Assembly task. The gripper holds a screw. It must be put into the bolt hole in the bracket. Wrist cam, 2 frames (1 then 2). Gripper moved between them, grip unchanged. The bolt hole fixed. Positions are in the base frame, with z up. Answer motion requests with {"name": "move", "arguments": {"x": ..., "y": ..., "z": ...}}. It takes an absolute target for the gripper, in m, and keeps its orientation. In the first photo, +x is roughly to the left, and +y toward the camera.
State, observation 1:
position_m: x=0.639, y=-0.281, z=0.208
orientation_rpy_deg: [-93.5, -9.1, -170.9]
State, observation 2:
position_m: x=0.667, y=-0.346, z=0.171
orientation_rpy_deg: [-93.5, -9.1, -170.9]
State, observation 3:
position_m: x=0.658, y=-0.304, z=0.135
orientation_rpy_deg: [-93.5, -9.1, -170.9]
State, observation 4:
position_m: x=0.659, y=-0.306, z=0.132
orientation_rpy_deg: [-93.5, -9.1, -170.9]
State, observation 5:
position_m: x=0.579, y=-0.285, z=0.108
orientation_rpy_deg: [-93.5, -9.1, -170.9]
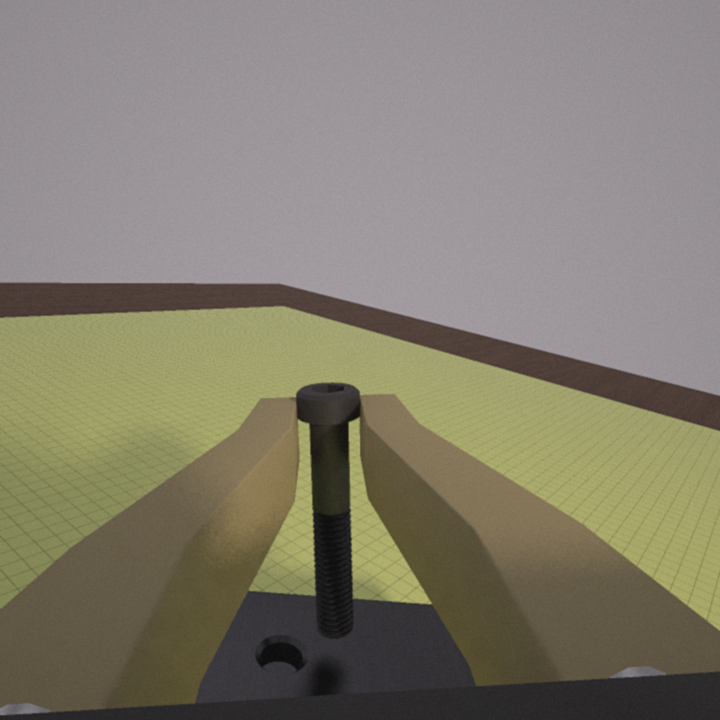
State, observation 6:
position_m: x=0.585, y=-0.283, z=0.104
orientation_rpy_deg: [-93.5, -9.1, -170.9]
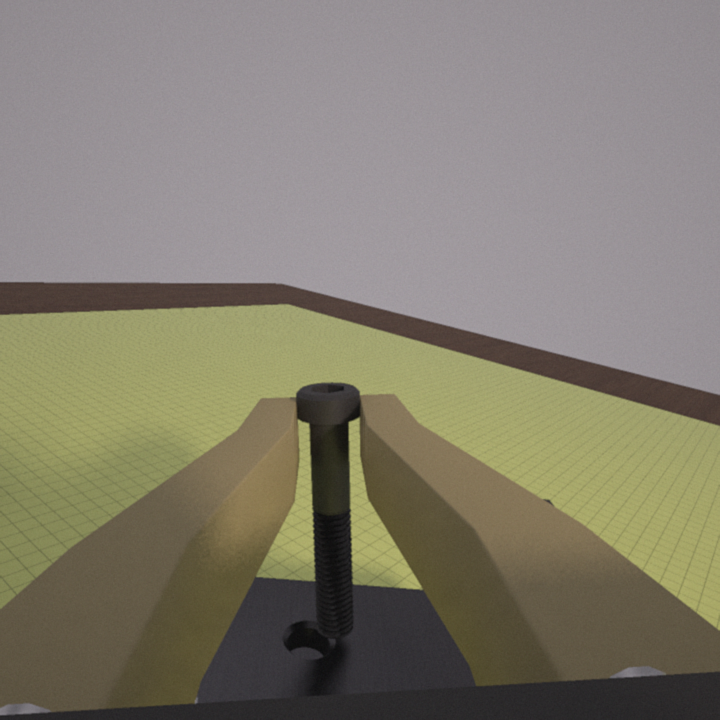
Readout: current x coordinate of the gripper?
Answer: 0.585

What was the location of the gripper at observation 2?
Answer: x=0.667, y=-0.346, z=0.171
